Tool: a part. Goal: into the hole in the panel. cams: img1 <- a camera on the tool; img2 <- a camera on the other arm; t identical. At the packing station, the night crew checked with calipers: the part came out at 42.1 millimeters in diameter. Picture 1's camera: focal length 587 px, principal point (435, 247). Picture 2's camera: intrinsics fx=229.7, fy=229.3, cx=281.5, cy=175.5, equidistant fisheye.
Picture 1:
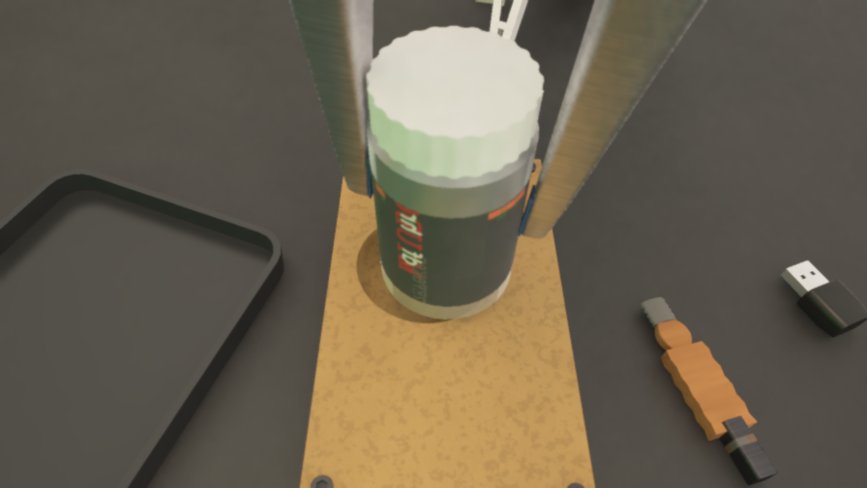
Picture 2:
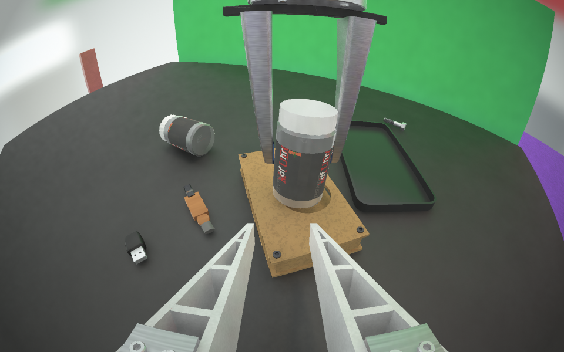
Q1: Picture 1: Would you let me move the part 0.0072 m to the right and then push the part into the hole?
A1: No. That move goes the wrong way. Swing the part's upper end 5 deg to the right and 3 deg away from the viewer, pivoting on its lower end. Shift the part 0.0072 m to the left. Then guide it straight in.

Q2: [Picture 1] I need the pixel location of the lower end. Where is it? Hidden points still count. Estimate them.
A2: (446, 266)

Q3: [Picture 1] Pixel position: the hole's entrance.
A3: (424, 265)

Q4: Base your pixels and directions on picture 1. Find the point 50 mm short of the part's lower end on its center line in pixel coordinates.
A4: (451, 156)

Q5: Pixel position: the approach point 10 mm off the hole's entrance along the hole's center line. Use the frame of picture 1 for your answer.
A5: (426, 246)

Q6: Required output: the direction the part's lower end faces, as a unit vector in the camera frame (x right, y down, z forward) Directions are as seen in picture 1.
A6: [-0.01, 0.60, 0.80]

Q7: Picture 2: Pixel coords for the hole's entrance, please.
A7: (305, 193)

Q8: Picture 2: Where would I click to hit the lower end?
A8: (297, 192)

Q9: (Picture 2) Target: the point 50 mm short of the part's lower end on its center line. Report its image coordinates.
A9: (304, 139)

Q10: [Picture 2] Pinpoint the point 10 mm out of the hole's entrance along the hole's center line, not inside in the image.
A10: (306, 185)

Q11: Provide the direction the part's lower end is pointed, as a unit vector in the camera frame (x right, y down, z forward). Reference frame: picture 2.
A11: [-0.07, 0.81, 0.58]

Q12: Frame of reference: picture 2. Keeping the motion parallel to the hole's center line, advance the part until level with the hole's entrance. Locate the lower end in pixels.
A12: (297, 194)

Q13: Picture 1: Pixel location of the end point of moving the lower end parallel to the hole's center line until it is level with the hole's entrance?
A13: (445, 269)

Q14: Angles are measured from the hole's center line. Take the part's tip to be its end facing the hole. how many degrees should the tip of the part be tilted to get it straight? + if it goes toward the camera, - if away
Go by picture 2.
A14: -4°

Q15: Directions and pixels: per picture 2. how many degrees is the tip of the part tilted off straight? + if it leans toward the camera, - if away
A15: +4°
